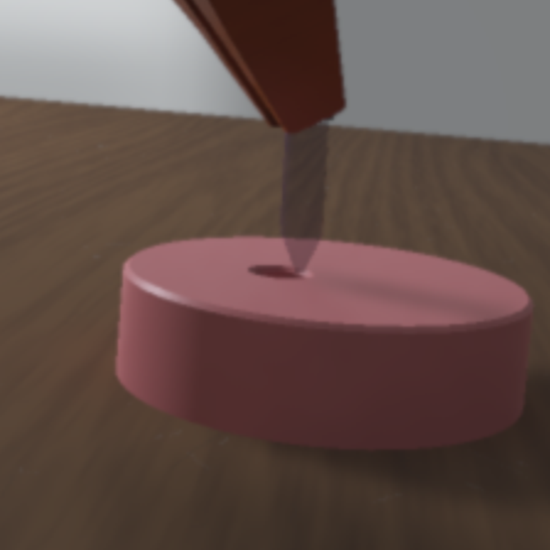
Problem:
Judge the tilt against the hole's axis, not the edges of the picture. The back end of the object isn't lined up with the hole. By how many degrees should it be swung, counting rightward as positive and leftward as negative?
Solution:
+2°
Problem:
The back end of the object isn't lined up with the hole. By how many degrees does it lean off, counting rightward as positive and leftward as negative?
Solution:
-2°
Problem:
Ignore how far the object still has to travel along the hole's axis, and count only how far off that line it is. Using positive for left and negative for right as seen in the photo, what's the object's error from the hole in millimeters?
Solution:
-5 mm
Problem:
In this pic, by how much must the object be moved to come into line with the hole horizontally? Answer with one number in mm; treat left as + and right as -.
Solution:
+5 mm
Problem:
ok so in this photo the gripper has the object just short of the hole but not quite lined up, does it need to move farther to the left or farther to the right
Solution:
farther to the left
